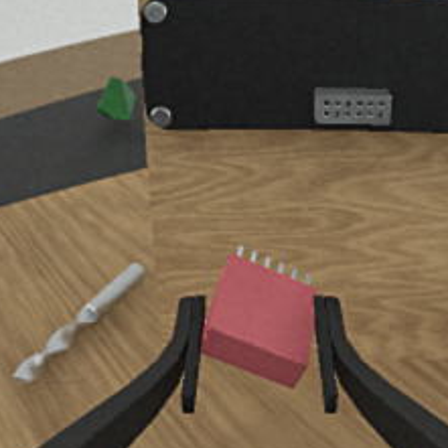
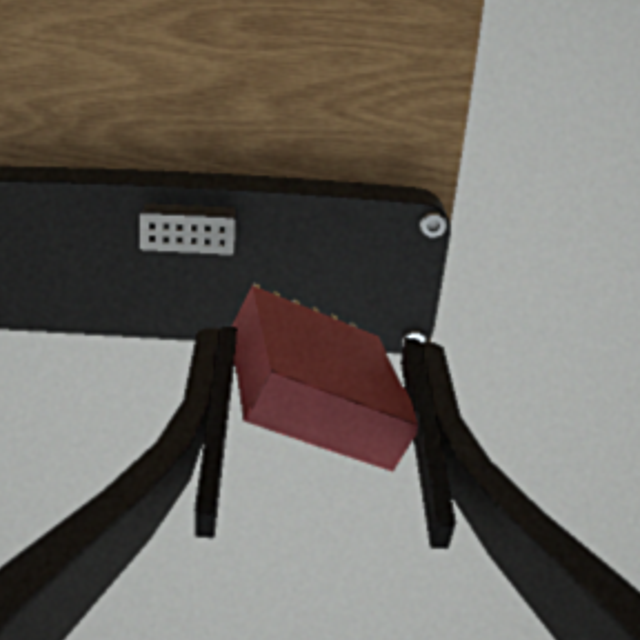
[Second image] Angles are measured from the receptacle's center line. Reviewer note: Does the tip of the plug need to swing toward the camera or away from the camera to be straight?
The tip needs to swing 6° toward the camera.

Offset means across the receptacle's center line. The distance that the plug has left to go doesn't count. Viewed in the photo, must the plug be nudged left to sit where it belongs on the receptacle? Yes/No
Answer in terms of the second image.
Yes

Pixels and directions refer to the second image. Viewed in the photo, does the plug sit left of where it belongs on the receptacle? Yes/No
No

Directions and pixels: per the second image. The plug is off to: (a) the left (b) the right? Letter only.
b

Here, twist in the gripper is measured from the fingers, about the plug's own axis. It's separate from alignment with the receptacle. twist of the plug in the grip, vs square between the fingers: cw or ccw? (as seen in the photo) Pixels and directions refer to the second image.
cw

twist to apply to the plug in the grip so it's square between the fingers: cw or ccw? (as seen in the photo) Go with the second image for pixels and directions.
ccw

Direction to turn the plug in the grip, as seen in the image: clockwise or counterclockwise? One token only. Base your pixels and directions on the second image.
counterclockwise

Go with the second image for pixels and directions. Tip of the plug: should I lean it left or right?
Right.

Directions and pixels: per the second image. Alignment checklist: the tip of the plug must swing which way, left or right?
right

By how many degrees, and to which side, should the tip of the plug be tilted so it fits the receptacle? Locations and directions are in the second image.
7° to the right

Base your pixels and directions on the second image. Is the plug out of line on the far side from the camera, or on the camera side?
On the camera side, 21.0 mm.

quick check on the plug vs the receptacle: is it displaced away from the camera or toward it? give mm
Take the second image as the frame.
toward the camera, 21.0 mm

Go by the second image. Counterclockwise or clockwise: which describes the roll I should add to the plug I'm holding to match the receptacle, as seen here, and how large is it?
Counterclockwise, 23°.

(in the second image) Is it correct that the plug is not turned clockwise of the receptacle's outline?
No
